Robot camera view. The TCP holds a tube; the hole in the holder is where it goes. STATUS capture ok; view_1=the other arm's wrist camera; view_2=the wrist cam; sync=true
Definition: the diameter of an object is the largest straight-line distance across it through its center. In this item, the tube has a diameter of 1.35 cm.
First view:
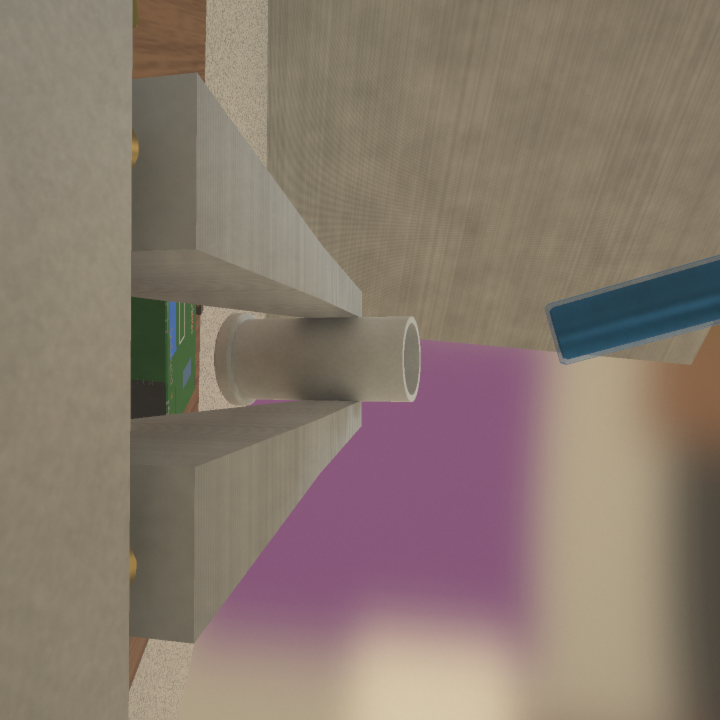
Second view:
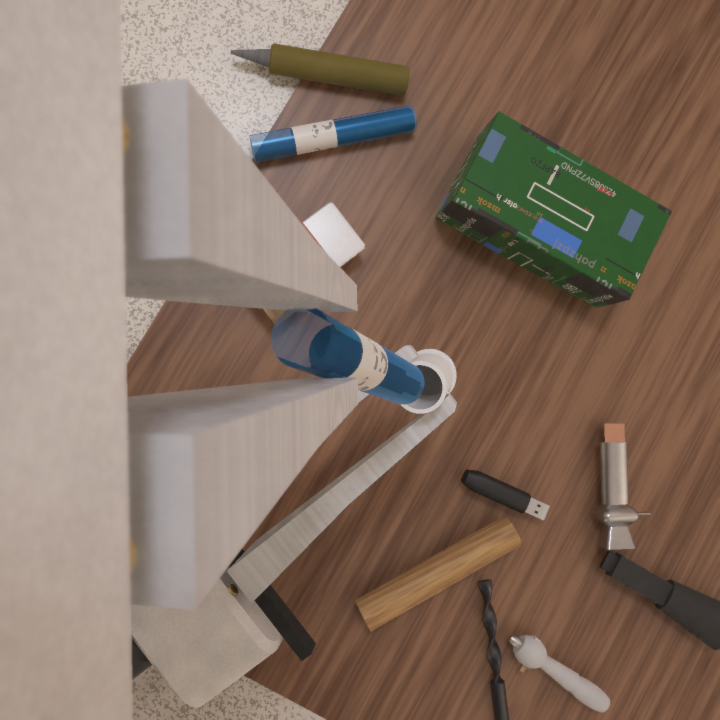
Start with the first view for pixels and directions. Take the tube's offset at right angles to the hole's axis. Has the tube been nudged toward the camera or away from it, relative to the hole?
Away from it
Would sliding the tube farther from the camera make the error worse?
Yes
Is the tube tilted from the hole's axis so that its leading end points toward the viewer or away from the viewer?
toward
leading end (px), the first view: [552, 335]
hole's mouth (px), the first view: [412, 359]
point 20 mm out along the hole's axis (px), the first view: [503, 359]
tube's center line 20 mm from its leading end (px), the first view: [649, 308]
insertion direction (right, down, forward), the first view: [-0.96, 0.00, 0.28]
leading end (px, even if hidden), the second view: [404, 383]
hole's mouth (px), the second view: [420, 387]
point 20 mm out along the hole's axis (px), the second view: [414, 394]
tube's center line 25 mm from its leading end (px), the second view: [381, 373]
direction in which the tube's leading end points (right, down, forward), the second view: [0.31, 0.15, 0.94]
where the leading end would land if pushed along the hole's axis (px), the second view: [414, 374]
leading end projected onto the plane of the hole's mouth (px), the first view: [413, 336]
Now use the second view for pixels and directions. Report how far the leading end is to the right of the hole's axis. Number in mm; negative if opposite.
-2.1
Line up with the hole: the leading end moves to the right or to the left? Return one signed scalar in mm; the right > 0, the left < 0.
2.1
